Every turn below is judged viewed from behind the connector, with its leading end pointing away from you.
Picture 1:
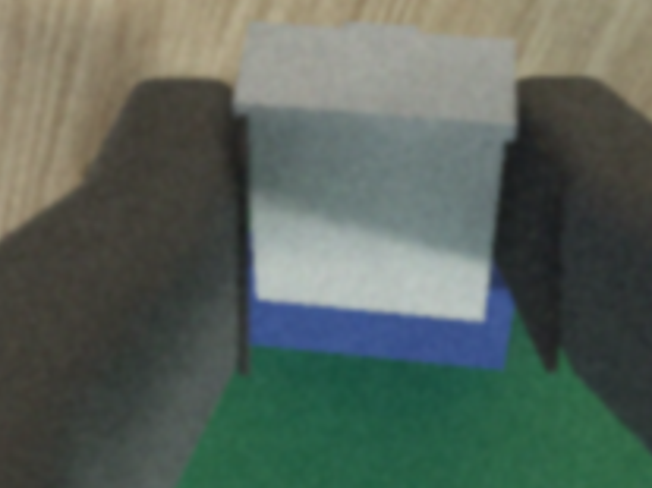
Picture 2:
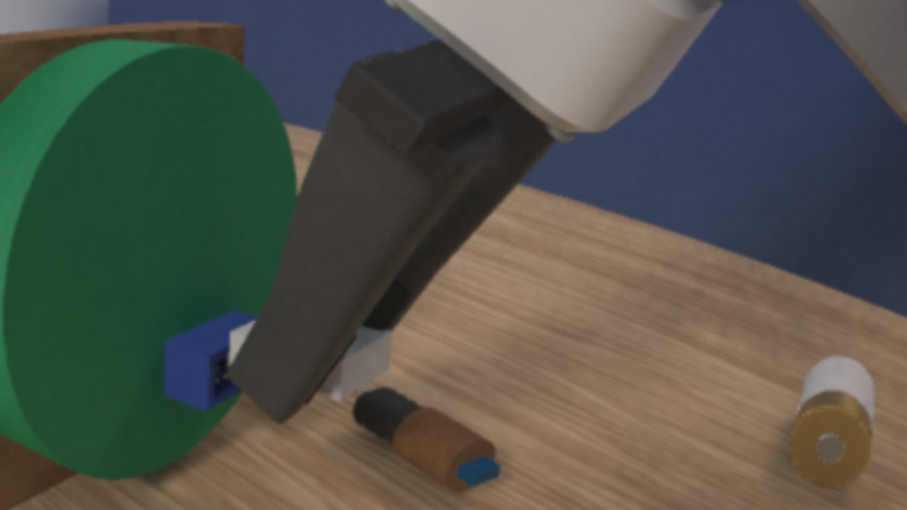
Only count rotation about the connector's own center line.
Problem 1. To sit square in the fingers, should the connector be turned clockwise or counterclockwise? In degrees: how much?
counterclockwise, 8 deg

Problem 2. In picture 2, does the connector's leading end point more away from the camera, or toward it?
away

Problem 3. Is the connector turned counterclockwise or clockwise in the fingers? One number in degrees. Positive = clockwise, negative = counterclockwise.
+8
